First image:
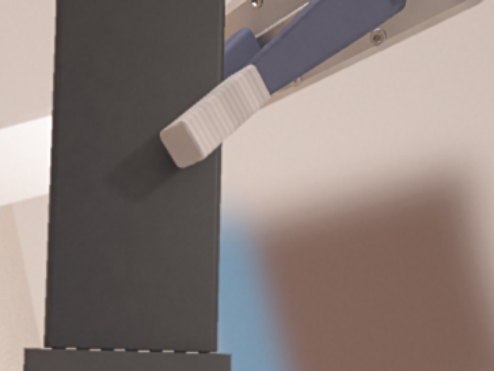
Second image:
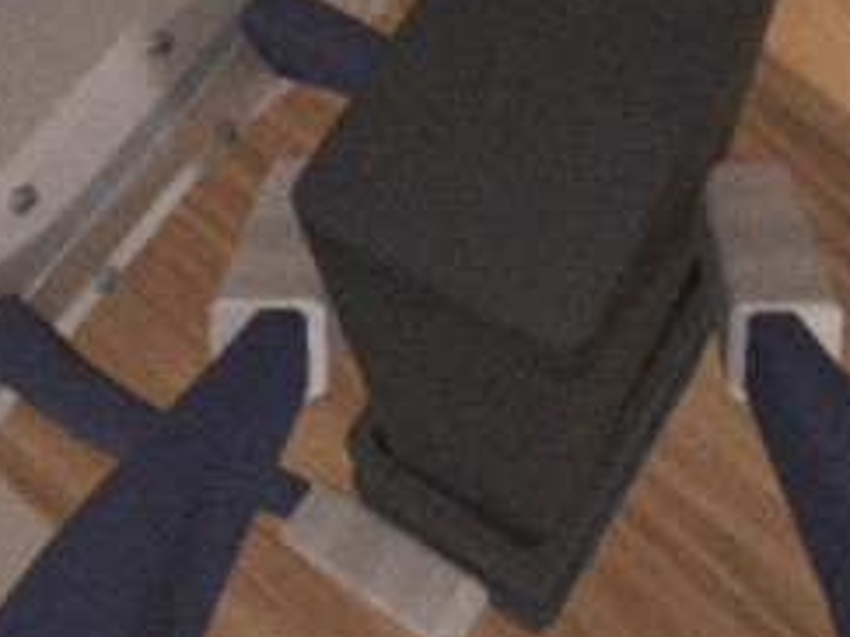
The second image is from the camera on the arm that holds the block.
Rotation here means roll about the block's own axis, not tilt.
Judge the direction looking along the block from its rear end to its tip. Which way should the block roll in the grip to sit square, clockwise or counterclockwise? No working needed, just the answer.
Counterclockwise
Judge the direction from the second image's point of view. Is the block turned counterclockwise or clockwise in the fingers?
Clockwise
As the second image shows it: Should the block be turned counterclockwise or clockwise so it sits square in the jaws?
Counterclockwise
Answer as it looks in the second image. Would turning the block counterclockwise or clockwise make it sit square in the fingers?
Counterclockwise
